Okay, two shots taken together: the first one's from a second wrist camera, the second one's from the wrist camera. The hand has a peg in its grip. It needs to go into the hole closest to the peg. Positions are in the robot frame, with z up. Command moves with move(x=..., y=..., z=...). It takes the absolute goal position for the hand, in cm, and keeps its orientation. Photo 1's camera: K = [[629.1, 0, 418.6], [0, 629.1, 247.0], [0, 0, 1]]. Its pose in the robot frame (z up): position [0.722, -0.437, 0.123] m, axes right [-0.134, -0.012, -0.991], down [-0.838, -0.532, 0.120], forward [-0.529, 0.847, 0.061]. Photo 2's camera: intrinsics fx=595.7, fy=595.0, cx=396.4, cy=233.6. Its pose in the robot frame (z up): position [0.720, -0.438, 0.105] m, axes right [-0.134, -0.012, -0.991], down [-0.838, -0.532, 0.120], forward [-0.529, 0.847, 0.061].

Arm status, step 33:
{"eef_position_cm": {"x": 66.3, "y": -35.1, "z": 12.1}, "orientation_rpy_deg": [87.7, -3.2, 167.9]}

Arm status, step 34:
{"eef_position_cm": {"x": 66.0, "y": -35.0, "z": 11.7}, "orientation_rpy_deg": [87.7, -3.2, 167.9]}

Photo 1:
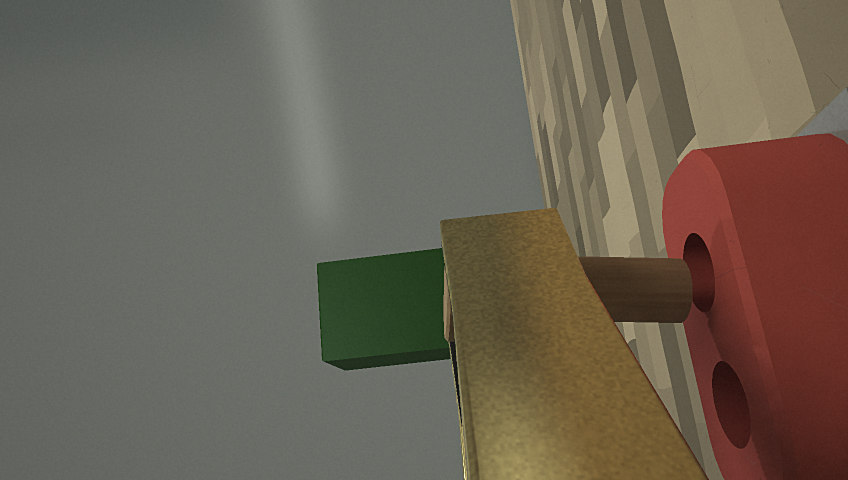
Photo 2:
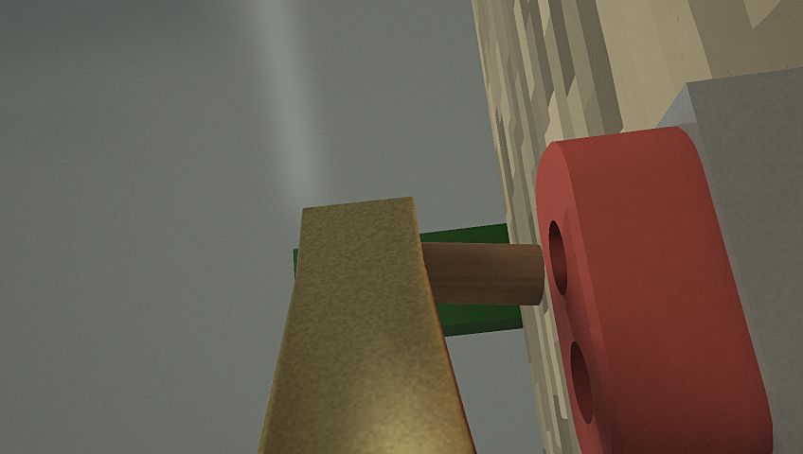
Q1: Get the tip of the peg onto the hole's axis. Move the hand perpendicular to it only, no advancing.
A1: move(x=66.1, y=-34.7, z=11.7)

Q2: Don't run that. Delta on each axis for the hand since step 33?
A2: {"x": -0.3, "y": 0.1, "z": -0.4}
